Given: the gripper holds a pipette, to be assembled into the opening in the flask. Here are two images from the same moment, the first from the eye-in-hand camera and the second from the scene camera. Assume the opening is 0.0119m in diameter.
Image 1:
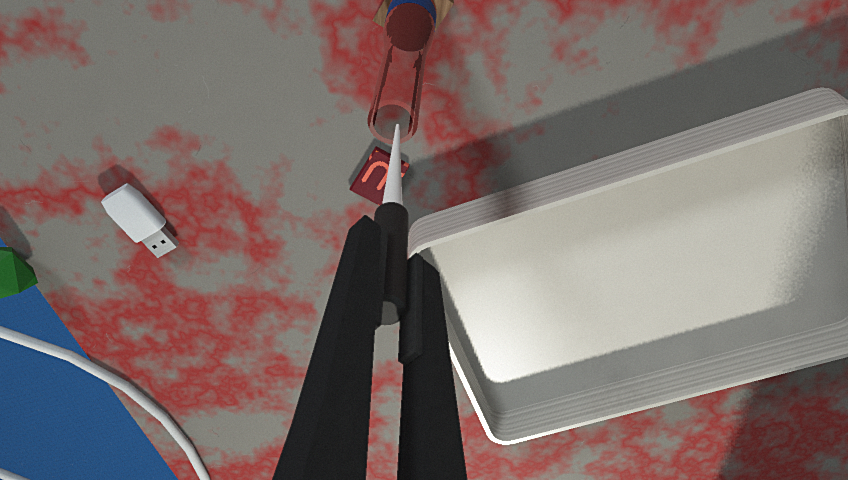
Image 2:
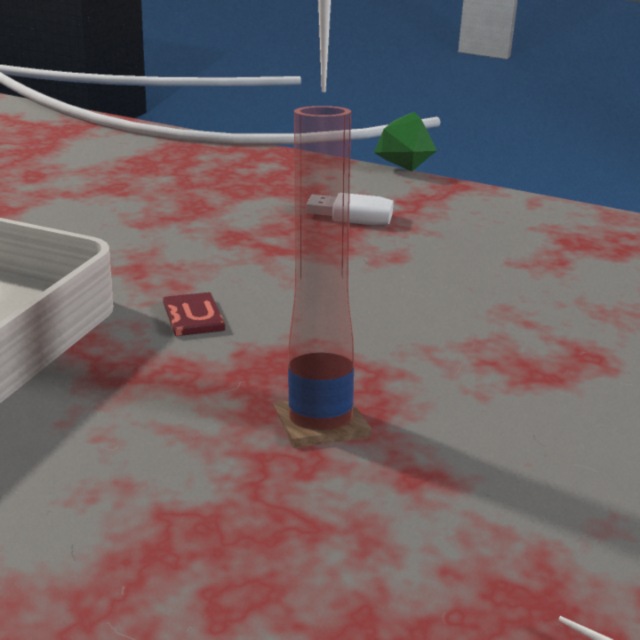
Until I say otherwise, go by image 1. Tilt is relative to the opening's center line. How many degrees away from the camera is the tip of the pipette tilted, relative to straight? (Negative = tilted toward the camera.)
3.3°

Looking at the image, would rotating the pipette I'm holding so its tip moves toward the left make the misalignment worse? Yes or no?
Yes

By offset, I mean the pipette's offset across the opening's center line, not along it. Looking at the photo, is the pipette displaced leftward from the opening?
No

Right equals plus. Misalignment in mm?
1.6 mm

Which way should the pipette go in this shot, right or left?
It should go left.

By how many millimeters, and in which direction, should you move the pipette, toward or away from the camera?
2.4 mm away from the camera

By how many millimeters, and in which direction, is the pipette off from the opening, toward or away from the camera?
2.4 mm toward the camera
